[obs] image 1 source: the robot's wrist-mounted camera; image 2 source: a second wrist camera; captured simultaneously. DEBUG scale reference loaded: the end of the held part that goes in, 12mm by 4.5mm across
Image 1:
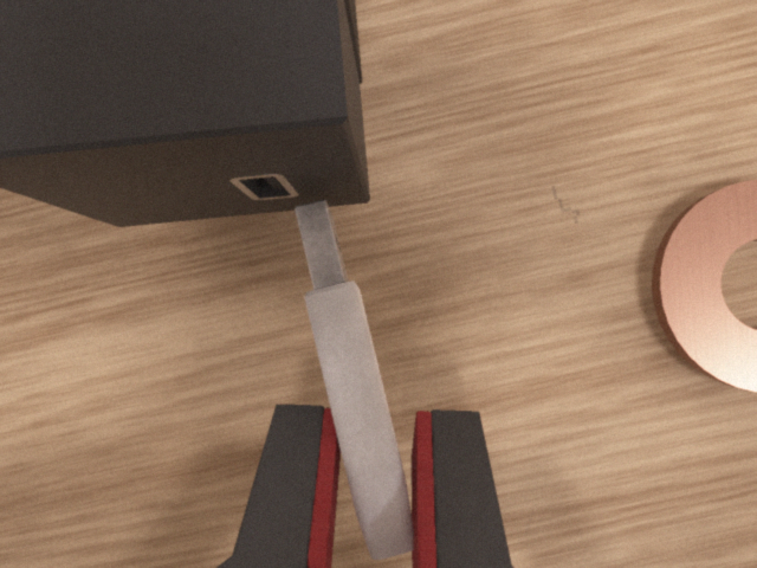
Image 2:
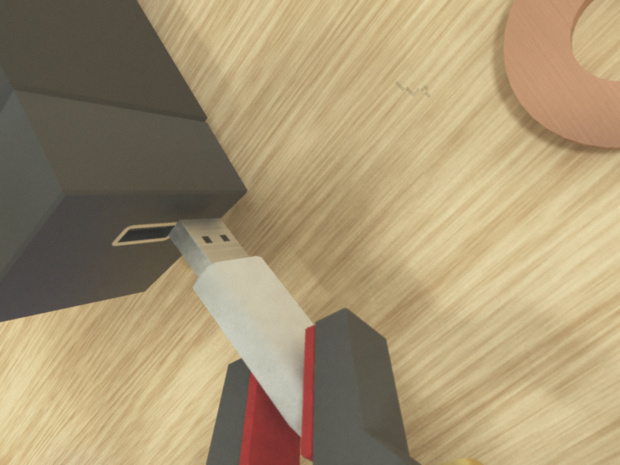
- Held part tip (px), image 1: (314, 210)
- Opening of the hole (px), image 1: (266, 187)
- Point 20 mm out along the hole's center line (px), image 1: (278, 334)
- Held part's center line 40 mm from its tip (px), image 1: (379, 479)
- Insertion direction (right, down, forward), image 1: [-0.09, -0.99, 0.07]
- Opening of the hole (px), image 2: (149, 233)
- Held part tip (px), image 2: (194, 225)
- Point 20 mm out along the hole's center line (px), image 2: (195, 320)
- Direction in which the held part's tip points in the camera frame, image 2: [-0.61, -0.73, 0.31]
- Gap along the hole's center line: 2.4 mm
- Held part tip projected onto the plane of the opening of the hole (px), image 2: (189, 216)
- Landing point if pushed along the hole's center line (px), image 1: (312, 194)
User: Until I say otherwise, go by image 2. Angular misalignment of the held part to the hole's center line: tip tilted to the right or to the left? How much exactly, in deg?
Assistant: Left, 6°
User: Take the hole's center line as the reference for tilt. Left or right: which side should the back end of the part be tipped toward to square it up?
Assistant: Left
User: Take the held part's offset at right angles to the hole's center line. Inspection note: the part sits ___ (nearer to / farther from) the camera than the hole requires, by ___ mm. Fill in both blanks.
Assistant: Farther from, 1.3 mm
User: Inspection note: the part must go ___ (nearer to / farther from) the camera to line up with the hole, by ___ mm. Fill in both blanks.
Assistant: Nearer to, 1.3 mm
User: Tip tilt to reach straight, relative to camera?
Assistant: 6° toward the camera.
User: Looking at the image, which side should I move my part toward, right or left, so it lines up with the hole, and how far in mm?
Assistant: Left, 8.5 mm
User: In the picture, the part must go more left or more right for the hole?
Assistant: More left
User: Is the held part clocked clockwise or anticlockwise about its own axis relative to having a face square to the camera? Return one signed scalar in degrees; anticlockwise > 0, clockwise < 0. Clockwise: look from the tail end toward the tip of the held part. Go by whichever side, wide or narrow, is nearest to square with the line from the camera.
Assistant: 35
